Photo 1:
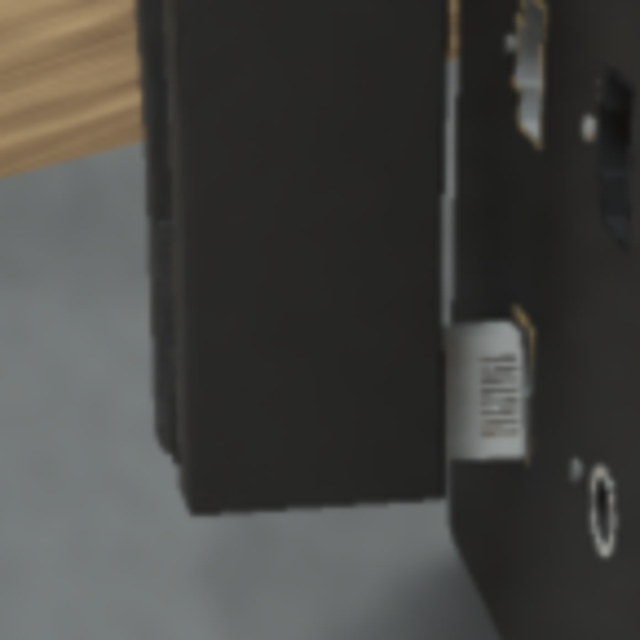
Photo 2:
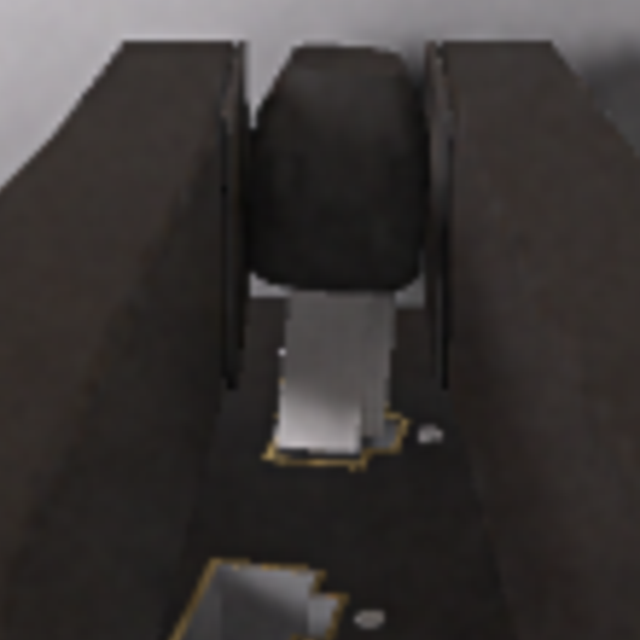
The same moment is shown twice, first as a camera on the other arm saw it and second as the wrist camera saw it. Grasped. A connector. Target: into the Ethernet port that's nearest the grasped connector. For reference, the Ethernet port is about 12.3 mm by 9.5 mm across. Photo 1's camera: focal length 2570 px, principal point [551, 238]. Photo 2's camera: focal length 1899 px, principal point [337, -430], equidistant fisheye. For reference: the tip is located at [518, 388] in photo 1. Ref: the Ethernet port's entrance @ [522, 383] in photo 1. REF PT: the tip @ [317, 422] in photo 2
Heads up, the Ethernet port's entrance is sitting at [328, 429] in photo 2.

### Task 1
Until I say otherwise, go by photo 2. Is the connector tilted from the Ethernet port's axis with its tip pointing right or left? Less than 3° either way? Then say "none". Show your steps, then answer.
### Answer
Tip at [317, 422]
30 mm back along its center line: [345, 90]
If it were straight, that would be at [316, 91]
The difference has a component of 29.3 px right
At about 12.34 px/mm, that's 29.3 / 12.34 = 2.4 mm
Its back end leans asin(2.4 / 30) = 5° that way, so its tip points left
Answer: Left

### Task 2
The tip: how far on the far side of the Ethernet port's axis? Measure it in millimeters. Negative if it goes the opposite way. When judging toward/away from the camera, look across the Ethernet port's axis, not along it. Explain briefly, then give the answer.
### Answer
Photo 2: tip at [317, 422], Ethernet port at [328, 429]
Photo 1: tip at [518, 388], Ethernet port at [522, 383]
Let g be the gap along the axis, d the offset away from photo 2's camera, and s the offset to the right in photo 2
s ≈ -1.0 mm
In photo 2 it looks 0.6 mm out along the axis: 0.9 g + 0.44 d = 0.6
In photo 1 it looks 0.4 mm across the axis (down is positive): 0.98 d - 0.19 s = 0.4
Solving: g = 0.6 mm, d = 0.2 mm
Answer: +0.2

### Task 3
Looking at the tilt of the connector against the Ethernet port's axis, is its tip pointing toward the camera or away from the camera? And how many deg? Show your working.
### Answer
Tip at [317, 422]
30 mm back along its center line: [345, 90]
If it were straight, that would be at [316, 91]
The difference has a component of 1.6 px away from the camera
At about 3.3 px/mm, that's 1.6 / 3.3 = 0.5 mm
Its back end leans asin(0.5 / 30) = 1° that way, so its tip points toward the camera
Answer: Toward, 1°

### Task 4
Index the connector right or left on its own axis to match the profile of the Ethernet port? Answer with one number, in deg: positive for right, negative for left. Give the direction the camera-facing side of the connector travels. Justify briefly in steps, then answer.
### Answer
Across its tip, its midline runs from [265, 418] to [368, 426]
Matched to the Ethernet port, that would run from [266, 415] to [368, 429]
So it's rolled about 10° right
Answer: -10
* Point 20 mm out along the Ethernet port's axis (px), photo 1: [312, 395]
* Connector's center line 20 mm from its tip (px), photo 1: [306, 399]
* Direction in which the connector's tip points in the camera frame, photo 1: [0.99, -0.05, 0.15]
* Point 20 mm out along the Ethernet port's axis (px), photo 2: [328, 214]
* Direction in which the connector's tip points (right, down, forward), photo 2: [-0.08, 1.00, -0.02]
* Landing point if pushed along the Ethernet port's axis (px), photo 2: [317, 428]
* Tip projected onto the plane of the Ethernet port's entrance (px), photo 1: [524, 387]
